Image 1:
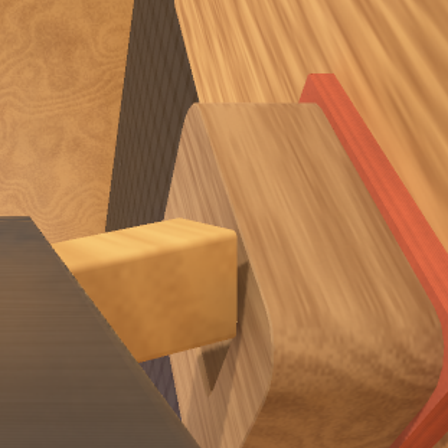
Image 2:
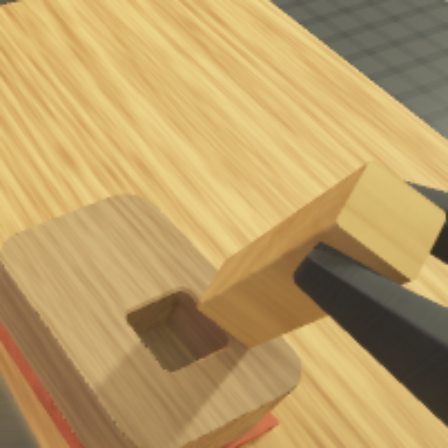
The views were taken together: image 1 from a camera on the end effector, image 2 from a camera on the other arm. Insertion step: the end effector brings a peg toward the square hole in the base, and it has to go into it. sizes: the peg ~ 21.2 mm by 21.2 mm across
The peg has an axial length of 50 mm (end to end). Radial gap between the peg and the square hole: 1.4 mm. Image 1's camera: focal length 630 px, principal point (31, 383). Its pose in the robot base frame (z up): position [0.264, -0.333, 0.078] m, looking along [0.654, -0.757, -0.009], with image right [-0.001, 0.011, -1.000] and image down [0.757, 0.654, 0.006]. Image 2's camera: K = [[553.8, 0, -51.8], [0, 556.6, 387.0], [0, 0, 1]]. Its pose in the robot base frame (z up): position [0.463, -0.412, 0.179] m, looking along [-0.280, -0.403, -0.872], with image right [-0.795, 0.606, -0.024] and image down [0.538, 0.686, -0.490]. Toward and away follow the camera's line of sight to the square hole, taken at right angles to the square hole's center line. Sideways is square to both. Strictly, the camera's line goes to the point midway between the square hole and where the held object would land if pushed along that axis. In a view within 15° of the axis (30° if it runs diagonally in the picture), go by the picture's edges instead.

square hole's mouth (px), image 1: (210, 324)
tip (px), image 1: (205, 276)
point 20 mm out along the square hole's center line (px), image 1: (122, 324)
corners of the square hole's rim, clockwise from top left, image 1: (212, 248), (234, 326), (207, 397), (190, 322)
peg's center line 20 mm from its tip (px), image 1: (115, 296)
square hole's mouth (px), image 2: (177, 327)
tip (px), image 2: (239, 303)
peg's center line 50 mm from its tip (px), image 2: (390, 219)
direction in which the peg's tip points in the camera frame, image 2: [-0.16, 0.22, 0.96]
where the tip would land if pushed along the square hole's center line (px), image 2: (231, 314)
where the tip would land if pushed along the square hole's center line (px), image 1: (233, 275)
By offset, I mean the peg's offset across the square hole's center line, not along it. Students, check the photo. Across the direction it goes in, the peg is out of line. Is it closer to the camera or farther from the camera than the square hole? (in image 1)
Closer
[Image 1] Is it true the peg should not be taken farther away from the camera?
No
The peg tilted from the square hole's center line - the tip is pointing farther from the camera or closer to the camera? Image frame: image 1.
farther
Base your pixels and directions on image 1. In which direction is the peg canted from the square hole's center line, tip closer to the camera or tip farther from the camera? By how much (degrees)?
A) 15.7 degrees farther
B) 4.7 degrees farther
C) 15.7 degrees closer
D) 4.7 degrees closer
A
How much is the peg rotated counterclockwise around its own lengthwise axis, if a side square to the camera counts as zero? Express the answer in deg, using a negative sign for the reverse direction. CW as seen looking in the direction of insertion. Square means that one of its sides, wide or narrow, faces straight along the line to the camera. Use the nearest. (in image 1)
-18.9
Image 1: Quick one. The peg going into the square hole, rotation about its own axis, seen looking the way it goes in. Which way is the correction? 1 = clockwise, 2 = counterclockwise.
1
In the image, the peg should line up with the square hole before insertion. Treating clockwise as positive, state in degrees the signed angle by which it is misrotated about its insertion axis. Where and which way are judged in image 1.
-28.8°
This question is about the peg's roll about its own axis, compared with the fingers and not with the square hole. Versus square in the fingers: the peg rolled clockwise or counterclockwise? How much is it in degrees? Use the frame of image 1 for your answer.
counterclockwise, 11.6 degrees
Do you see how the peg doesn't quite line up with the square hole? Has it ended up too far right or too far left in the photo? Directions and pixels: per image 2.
It's ended up too far right.
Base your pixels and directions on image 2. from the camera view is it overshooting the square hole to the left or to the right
to the right
